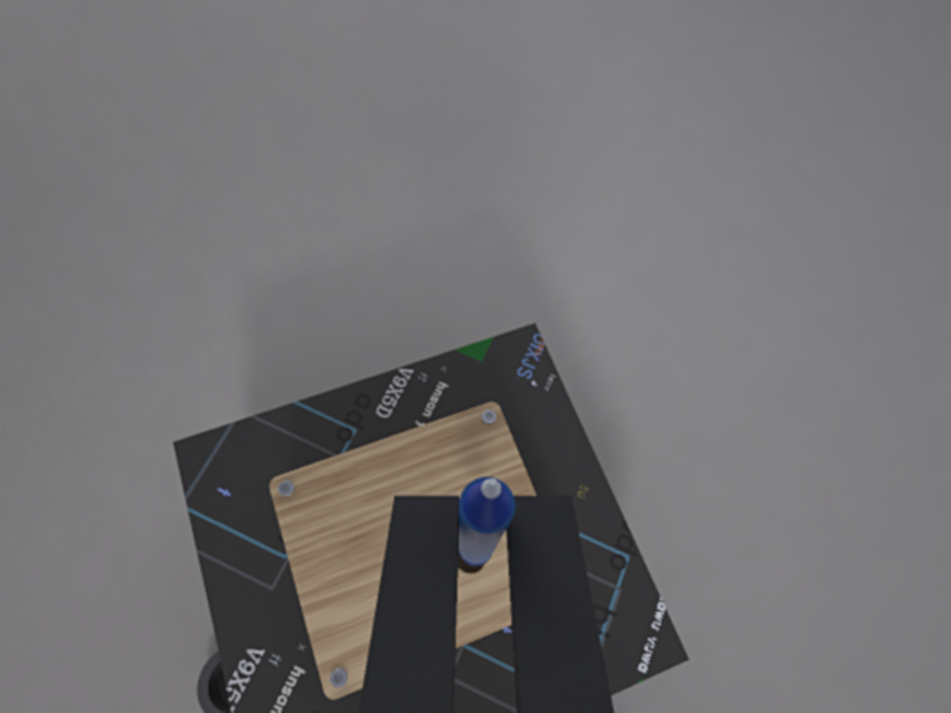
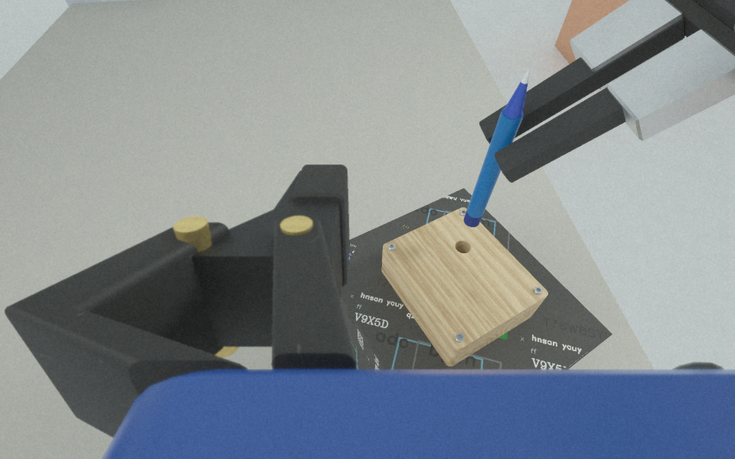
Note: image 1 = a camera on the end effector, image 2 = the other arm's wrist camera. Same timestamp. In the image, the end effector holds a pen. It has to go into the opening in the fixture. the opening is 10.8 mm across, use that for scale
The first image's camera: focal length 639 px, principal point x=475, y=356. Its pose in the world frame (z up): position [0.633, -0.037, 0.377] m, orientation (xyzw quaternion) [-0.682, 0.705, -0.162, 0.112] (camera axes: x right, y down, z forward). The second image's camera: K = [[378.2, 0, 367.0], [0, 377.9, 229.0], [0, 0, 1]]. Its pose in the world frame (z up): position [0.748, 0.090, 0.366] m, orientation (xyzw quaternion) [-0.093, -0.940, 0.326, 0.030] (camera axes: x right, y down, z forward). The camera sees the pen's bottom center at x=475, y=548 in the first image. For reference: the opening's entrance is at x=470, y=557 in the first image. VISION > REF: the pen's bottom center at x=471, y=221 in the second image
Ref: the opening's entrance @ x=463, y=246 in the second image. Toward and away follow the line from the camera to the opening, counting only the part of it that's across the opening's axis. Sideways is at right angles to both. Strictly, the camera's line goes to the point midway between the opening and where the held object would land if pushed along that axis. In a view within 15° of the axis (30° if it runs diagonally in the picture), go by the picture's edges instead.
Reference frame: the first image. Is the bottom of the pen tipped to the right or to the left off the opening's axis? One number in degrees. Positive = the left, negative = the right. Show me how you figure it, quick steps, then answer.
Bottom at x=475, y=548
50 mm back along its center line: x=481, y=528
If it were straight, that would be at x=489, y=526
The difference has a component of 8.4 px to the left
At about 4.3 px/mm, that's 8.4 / 4.3 = 2.0 mm
Its rear end leans asin(2.0 / 50) = 2° that way, so its bottom points to the right
Answer: -2
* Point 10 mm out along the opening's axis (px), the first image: x=472, y=554
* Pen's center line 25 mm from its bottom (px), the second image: x=480, y=196
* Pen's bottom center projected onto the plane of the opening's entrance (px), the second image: x=463, y=246
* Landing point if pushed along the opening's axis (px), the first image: x=470, y=557
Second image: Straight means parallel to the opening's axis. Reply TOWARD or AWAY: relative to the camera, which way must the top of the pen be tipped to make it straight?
AWAY
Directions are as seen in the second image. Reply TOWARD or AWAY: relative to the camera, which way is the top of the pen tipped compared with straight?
TOWARD
